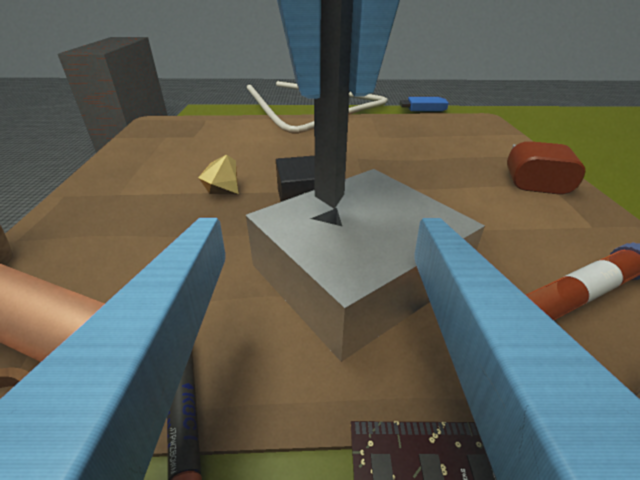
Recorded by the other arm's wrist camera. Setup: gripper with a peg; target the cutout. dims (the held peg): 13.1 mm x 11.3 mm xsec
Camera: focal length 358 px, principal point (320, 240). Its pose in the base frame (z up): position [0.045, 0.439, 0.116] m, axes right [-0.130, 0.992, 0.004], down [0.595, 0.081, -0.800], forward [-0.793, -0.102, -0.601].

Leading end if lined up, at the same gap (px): (330, 199)
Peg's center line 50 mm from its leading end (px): (334, 71)
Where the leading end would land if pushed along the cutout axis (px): (330, 218)
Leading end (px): (331, 199)
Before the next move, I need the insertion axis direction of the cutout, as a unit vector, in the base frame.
[0.00, 0.00, -1.00]
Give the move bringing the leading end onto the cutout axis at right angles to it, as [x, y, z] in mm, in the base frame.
[-0.6, -0.5, 0.0]
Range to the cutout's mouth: 15.7 cm
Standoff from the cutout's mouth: 9 mm
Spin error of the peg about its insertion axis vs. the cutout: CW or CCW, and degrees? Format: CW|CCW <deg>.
CW 28.0
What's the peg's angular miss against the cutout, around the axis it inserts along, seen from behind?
28.0 degrees clockwise
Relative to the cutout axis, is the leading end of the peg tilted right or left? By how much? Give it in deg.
0.0°
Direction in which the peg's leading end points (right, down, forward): [0.00, 0.80, 0.60]
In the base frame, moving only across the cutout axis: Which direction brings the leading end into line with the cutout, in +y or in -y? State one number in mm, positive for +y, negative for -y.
-1
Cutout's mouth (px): (329, 217)
